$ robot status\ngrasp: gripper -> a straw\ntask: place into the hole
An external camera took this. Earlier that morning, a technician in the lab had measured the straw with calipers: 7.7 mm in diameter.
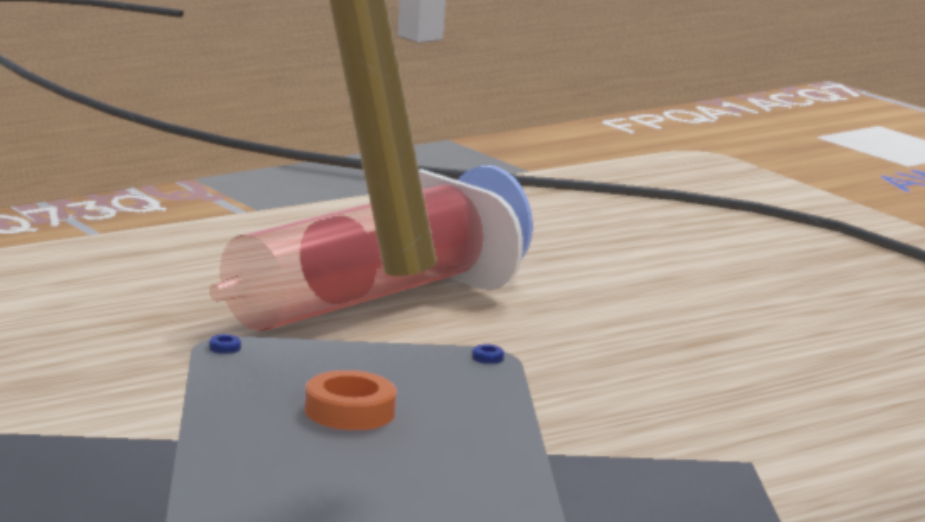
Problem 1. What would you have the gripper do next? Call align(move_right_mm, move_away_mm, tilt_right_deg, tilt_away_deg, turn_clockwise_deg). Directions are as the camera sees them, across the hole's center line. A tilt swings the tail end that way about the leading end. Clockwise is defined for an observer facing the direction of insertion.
align(-7.7, 10.4, 14, 0, 0)
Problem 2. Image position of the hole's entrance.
[351, 386]
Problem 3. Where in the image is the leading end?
[410, 266]
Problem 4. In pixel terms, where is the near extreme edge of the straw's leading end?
[410, 274]
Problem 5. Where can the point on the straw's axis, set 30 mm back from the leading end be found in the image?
[370, 64]
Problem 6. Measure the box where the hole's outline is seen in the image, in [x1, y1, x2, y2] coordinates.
[323, 375, 379, 397]
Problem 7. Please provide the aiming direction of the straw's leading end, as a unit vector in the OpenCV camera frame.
[0.21, 0.92, 0.32]
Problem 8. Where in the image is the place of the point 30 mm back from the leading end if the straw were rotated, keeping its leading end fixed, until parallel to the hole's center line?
[422, 60]
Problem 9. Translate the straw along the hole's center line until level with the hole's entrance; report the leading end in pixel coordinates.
[401, 416]
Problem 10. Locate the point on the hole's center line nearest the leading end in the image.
[358, 240]
